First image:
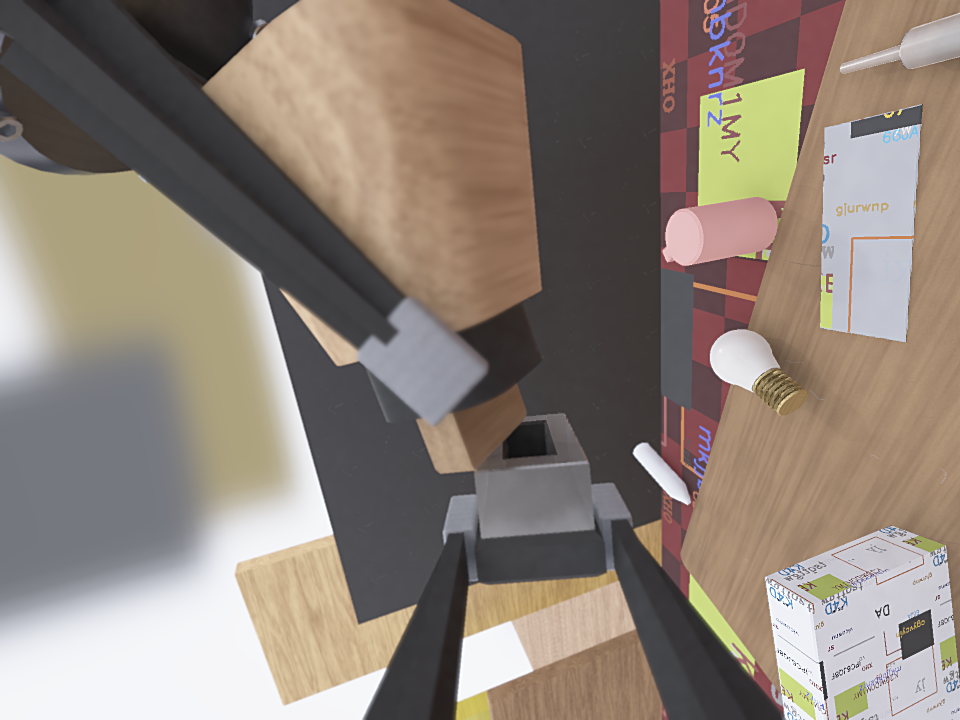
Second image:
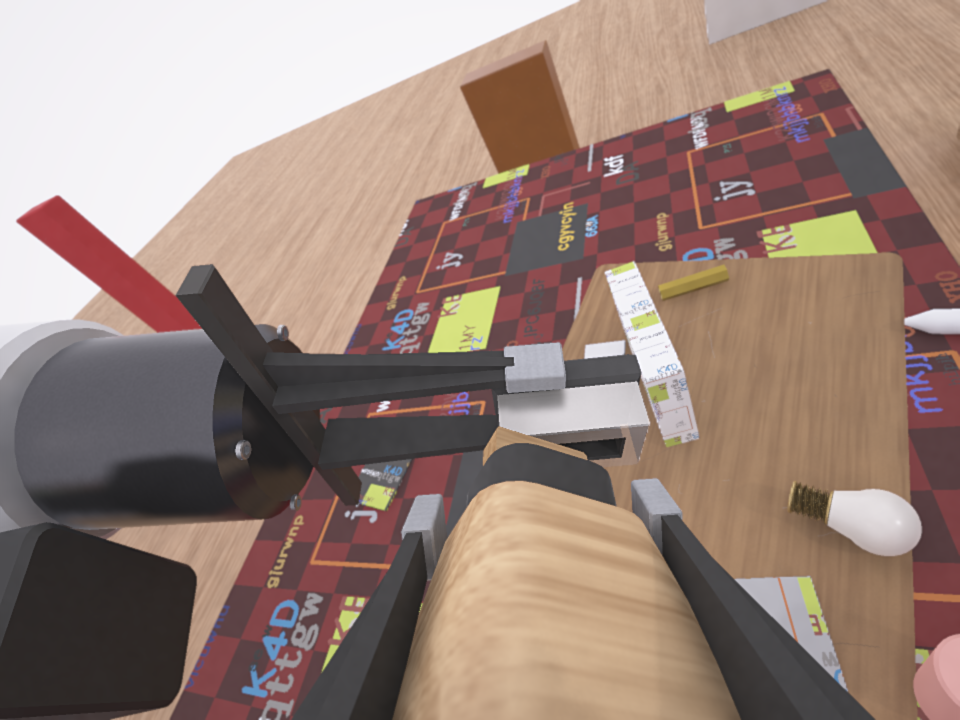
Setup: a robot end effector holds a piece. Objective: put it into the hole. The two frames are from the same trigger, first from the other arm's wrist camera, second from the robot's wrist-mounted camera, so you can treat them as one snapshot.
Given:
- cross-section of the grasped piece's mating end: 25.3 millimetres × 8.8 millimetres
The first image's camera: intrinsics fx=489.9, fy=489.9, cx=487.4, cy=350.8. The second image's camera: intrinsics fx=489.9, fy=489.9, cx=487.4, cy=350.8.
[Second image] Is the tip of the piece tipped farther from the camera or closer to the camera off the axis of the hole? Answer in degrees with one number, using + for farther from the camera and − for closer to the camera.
+14
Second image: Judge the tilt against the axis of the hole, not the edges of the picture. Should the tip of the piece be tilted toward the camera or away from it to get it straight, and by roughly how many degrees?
Toward the camera, 14°
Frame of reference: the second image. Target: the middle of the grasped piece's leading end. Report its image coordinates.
(534, 449)
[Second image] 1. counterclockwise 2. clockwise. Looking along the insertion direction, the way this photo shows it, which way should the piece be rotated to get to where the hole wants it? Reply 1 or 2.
1
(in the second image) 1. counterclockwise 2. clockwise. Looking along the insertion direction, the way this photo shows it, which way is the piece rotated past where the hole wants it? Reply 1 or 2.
2
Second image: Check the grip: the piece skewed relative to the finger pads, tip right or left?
Right
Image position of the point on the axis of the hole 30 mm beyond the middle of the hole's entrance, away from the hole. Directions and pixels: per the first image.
(514, 309)
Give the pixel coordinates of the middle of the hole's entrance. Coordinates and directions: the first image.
(526, 437)
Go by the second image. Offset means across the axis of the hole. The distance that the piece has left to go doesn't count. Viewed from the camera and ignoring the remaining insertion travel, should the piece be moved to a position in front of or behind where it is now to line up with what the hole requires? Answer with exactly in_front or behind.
behind
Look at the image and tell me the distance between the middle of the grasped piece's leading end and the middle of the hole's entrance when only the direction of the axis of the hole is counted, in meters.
0.0028
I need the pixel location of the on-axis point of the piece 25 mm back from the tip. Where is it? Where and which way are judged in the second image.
(540, 536)
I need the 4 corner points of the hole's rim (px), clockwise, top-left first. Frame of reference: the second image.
(525, 448), (623, 439), (619, 456), (526, 465)
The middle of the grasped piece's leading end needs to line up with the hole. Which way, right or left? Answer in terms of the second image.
Right
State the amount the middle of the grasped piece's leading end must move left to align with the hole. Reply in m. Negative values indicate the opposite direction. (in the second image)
-0.0101
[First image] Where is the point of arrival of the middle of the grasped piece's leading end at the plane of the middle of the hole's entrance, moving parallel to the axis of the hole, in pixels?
(487, 455)
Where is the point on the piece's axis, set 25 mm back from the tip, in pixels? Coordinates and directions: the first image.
(446, 332)
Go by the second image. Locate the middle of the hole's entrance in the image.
(573, 452)
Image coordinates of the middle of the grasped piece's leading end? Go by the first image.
(486, 443)
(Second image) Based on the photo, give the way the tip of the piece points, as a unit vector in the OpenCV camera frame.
[0.03, -0.60, 0.80]
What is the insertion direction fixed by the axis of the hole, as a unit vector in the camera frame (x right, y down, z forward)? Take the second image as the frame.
[-0.05, -0.76, 0.64]
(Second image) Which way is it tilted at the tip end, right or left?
right
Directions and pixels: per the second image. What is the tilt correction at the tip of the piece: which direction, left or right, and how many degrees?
Left, 2°
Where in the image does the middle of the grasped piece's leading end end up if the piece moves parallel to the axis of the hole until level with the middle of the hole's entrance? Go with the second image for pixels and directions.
(533, 440)
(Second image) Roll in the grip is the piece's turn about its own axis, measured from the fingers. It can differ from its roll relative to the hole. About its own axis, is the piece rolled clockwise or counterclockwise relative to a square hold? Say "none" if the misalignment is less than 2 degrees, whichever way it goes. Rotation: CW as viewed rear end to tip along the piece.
Clockwise
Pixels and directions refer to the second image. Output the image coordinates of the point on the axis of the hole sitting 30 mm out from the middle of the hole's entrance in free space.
(594, 565)
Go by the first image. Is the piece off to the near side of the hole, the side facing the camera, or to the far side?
near
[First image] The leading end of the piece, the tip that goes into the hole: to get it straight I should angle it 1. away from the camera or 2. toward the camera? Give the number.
2
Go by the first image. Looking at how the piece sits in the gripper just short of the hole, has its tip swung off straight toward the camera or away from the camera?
Its tip has swung 3° away from the camera.
